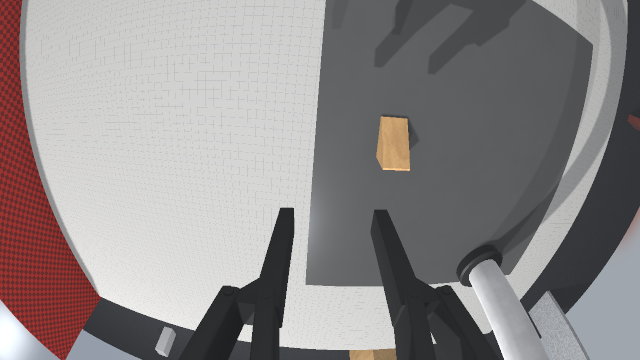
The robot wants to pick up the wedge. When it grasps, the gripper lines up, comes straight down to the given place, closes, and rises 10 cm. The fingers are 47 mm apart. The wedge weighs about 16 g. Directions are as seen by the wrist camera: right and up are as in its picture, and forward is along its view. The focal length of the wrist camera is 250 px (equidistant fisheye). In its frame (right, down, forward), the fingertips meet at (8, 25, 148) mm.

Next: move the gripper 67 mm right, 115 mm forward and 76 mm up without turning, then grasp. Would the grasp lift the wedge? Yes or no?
Yes

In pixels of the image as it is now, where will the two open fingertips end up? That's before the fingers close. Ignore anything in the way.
(367, 131) and (408, 134)

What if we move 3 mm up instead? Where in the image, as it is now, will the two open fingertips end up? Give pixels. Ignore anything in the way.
(294, 214) and (372, 216)

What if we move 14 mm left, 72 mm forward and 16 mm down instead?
(287, 225) and (339, 226)

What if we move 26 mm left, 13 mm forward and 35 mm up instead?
(257, 163) and (329, 165)

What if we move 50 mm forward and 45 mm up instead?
(300, 153) and (359, 154)

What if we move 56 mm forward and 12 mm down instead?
(301, 223) and (358, 224)

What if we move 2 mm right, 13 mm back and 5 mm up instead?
(294, 214) and (379, 215)

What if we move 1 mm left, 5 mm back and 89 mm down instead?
(296, 346) and (365, 346)

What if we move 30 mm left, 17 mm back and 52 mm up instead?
(237, 129) and (323, 129)
